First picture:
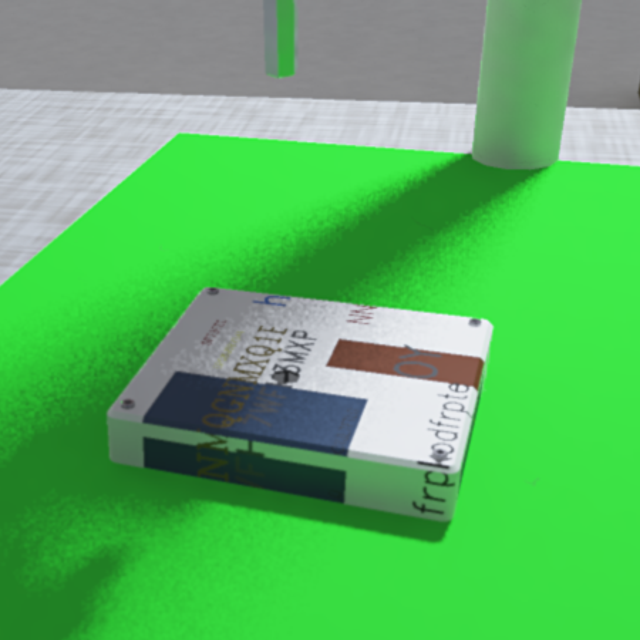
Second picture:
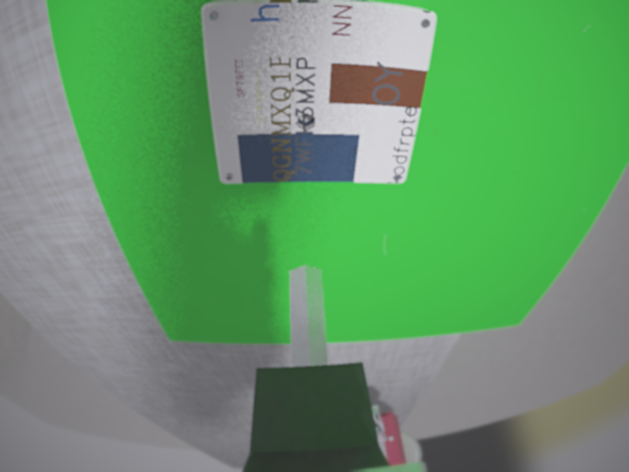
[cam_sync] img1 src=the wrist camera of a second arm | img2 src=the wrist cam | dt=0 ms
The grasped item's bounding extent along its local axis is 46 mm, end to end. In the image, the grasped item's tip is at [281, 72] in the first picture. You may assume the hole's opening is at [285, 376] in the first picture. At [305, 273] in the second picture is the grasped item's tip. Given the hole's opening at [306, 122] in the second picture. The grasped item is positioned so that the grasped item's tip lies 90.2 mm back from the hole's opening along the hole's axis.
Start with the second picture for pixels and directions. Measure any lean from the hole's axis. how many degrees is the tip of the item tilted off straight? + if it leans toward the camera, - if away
+10°
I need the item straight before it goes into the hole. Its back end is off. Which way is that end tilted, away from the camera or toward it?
Away from the camera.
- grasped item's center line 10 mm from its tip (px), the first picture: [281, 34]
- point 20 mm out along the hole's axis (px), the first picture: [287, 316]
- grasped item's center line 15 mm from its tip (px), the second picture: [308, 329]
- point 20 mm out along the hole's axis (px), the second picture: [308, 141]
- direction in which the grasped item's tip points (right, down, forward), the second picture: [-0.05, -0.81, 0.59]
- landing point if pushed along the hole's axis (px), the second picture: [298, 121]
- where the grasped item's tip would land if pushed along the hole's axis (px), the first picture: [274, 374]
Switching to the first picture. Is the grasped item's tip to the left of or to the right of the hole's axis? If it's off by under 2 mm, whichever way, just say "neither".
left
